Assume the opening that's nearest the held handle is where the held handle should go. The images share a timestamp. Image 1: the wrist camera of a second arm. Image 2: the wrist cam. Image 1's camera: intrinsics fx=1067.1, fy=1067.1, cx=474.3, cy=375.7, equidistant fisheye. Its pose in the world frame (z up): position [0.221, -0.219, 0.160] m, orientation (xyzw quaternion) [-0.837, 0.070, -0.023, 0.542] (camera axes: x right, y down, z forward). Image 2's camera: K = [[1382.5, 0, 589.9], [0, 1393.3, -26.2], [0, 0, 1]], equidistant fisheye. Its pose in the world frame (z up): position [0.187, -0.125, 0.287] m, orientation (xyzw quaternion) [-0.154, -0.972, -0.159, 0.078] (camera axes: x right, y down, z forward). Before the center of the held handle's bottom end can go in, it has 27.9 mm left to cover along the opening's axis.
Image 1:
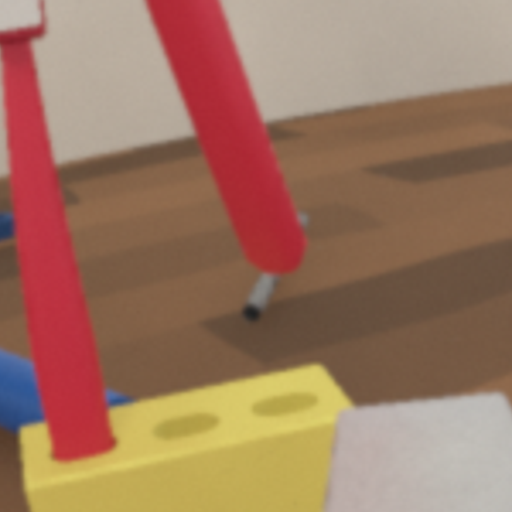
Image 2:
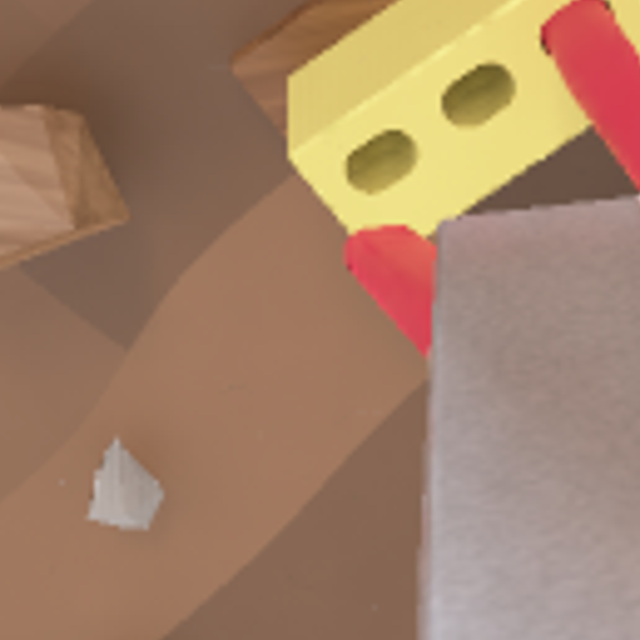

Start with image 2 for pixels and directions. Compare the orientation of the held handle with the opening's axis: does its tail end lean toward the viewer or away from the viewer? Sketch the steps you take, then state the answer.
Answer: Leading end at (379, 247)
30 mm back along its center line: (419, 285)
If it were straight, that would be at (394, 352)
The difference has a component of 56.2 px toward the viewer
At about 6.5 px/mm, that's 56.2 / 6.5 = 8.6 mm
Its tail end leans asin(8.6 / 30) = 17° that way, so its leading end points away from the viewer
Final answer: toward
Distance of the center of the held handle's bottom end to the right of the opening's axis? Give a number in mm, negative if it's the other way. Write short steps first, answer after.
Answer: Leading end at (379, 247), opening at (381, 162)
Gap along the axis ≈ 27.9 mm
Pushed straight in, it lands at (368, 170)
Its miss has a component of 13.6 px to the left
Scale that way ≈ 5.85 px/mm
Offset = 13.6 / 5.85 = 2.3 mm
Final answer: -2.3
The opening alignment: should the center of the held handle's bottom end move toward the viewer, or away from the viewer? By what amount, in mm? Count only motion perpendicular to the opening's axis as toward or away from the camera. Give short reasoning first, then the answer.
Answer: Image 2: leading end at (379, 247), opening at (381, 162)
Image 1: leading end at (282, 266), opening at (284, 404)
Let g be the gap along the axis, d the offset away from image 2's camera, and s the offset to the right in image 2
s ≈ -2.3 mm
In image 2 it looks 12.7 mm out along the axis: 0.41 g + 0.91 d + 0.01 s = 12.7
In image 1 it looks 25.6 mm out along the axis: 0.91 g + 0.4 d + 0.12 s = 25.6
Solving: g = 27.8 mm, d = 1.5 mm
Final answer: toward, 1.5 mm
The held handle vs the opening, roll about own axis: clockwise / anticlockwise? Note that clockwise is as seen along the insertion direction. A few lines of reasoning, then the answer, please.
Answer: Across its leading end, its midline runs from (355, 250) to (402, 245)
Matched to the opening, that would run from (360, 262) to (397, 232)
So it's rolled about 33° clockwise
Final answer: clockwise
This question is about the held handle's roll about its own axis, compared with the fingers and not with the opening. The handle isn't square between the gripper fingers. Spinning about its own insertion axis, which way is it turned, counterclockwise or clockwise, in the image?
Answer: clockwise
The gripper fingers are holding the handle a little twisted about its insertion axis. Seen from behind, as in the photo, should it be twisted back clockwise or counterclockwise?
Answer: Counterclockwise
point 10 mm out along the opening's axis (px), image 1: (279, 357)
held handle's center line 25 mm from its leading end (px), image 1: (239, 153)
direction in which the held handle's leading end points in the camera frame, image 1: [0.21, 0.74, 0.64]
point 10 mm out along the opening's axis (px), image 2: (385, 187)
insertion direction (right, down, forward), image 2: [-0.20, -0.28, 0.94]
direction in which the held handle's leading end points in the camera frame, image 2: [-0.32, 0.02, 0.95]
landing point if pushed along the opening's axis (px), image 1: (297, 401)
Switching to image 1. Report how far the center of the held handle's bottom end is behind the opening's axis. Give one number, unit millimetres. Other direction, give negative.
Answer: 0.6
